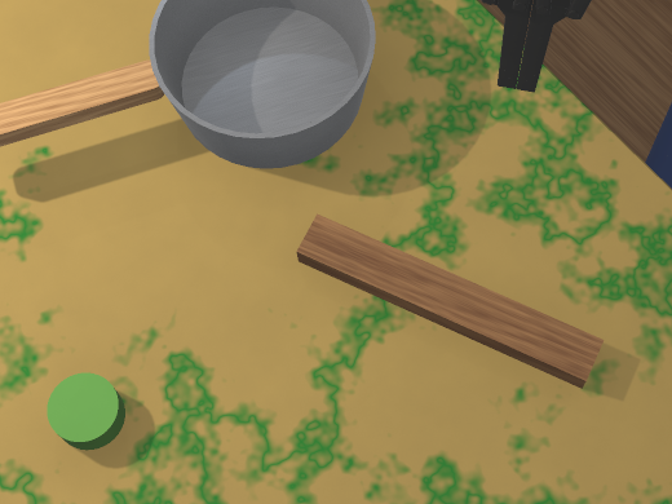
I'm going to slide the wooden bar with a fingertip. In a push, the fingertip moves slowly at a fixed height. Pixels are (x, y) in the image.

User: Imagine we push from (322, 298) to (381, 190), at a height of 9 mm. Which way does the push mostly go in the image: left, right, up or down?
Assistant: up

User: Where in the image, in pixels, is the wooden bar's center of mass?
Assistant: (447, 299)

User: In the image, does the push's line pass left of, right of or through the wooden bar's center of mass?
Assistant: Left of it

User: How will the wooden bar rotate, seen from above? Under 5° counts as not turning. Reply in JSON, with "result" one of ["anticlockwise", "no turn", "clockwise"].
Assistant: {"result": "clockwise"}
